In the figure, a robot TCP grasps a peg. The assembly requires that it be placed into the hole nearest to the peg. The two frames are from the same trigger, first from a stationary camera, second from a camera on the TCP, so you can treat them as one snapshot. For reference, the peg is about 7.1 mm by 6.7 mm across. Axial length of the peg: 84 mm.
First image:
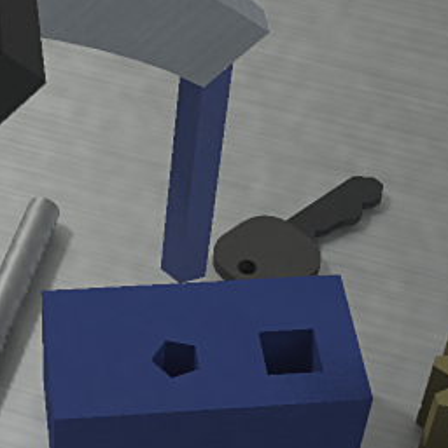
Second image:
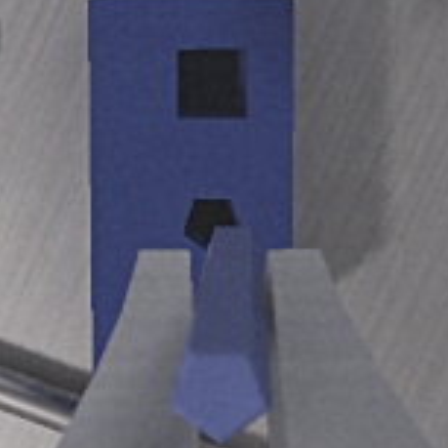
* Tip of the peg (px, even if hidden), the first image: (183, 270)
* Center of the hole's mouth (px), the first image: (176, 358)
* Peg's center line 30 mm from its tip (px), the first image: (202, 111)
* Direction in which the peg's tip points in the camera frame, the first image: [-0.08, 0.68, 0.73]
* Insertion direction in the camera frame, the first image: [-0.05, 0.61, 0.79]
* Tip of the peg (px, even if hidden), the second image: (233, 251)
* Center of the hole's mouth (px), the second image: (212, 224)
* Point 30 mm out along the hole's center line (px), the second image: (229, 257)
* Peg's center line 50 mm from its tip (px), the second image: (227, 314)
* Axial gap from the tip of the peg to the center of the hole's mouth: 23 mm
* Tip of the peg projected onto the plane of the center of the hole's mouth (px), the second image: (219, 226)
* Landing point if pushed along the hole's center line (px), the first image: (175, 363)

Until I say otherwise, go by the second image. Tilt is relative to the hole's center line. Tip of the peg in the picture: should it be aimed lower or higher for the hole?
higher

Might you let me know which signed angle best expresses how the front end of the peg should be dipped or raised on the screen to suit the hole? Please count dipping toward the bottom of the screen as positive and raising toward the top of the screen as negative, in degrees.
-2°

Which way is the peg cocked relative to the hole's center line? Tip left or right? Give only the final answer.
Right

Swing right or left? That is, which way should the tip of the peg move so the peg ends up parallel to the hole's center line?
Left

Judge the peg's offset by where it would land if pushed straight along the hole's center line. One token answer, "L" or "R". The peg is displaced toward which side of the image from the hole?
R

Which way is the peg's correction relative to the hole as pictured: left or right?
Left

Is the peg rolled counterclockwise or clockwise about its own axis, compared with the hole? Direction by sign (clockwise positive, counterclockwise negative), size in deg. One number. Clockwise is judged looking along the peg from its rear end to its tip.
0

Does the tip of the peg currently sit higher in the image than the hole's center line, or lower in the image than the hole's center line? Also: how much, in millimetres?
0 mm

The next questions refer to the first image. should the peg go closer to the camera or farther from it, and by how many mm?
farther from the camera, 1 mm
